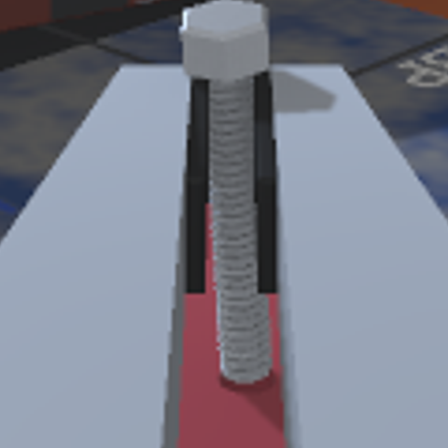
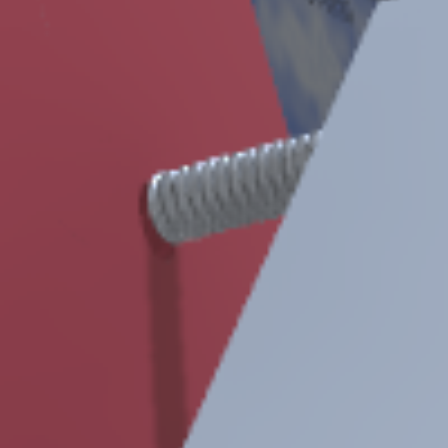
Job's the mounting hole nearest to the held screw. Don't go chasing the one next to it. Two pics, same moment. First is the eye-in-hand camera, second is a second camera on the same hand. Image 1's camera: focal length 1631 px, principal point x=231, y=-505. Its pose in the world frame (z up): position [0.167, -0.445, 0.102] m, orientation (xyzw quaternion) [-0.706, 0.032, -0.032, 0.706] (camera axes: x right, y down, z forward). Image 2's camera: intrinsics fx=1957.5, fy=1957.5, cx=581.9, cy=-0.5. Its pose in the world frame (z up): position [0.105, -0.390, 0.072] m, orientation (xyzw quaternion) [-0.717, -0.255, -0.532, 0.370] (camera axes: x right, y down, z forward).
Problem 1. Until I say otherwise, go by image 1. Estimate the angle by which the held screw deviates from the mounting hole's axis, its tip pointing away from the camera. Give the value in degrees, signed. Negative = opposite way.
5
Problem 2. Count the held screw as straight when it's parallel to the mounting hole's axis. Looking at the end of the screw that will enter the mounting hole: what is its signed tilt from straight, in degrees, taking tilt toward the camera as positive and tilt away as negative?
-5°
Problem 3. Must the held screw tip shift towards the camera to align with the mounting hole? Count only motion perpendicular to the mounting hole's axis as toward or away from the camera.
Yes
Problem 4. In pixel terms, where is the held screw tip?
x=246, y=367
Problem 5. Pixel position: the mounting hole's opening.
x=247, y=378
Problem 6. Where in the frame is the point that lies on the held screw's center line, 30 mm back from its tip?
x=226, y=57
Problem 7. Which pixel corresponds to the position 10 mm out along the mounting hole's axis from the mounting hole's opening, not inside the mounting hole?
x=247, y=269
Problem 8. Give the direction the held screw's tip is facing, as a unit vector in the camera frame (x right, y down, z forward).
[0.06, 0.99, 0.09]
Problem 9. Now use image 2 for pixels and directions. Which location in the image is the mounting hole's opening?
x=158, y=221
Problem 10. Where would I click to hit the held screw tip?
x=166, y=209
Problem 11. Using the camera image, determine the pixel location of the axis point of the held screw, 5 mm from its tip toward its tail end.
x=232, y=191
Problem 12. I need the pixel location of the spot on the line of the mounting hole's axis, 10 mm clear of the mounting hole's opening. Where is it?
x=298, y=184
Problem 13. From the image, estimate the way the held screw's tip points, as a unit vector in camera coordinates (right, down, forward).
[-0.93, 0.26, 0.27]
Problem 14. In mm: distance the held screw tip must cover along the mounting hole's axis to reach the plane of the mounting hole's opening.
0 mm
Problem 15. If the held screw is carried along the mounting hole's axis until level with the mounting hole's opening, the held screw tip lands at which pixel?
x=160, y=210
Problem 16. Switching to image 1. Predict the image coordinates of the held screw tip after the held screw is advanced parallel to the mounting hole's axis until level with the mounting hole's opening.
x=246, y=371
